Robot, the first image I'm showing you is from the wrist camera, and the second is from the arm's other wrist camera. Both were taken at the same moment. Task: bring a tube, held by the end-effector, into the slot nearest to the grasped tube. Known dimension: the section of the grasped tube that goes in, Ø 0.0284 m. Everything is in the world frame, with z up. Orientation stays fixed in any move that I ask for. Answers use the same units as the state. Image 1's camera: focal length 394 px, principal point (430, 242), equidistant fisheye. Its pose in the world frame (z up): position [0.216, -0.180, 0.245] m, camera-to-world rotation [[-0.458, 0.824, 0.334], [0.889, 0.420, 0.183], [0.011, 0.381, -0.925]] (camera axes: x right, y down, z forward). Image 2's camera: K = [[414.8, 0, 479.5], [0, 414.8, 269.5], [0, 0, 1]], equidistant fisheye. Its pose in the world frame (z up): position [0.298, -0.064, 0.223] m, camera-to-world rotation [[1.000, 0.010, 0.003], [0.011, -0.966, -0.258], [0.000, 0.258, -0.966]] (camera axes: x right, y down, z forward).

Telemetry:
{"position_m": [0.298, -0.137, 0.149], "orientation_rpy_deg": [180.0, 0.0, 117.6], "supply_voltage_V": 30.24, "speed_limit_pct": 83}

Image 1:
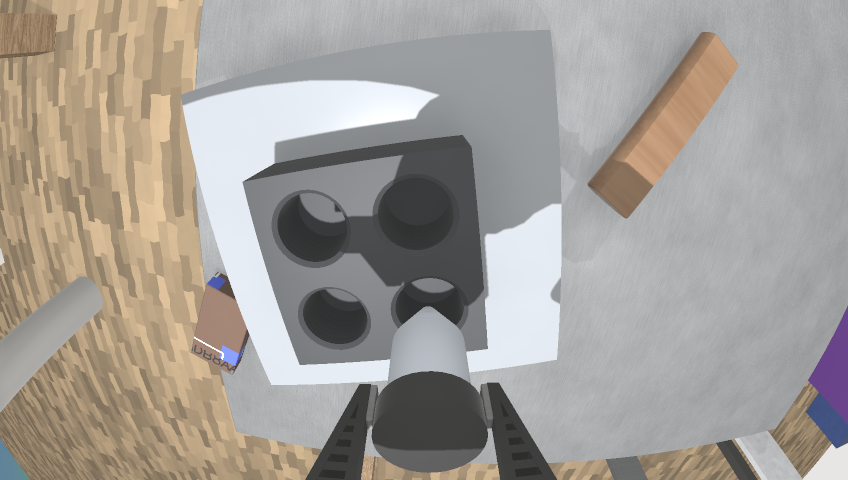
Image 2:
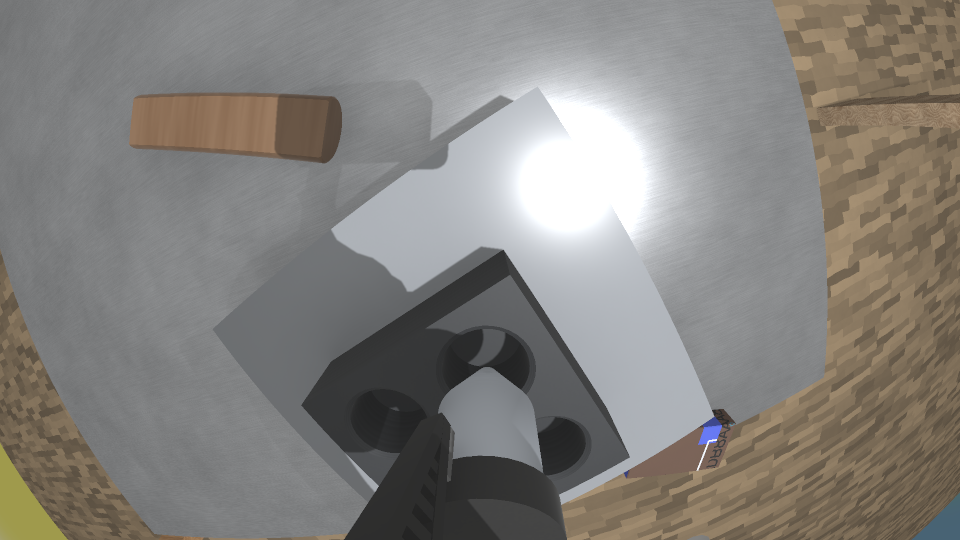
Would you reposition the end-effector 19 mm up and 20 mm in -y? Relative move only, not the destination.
[0.000, -0.020, 0.019]
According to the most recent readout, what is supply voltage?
30.24 V
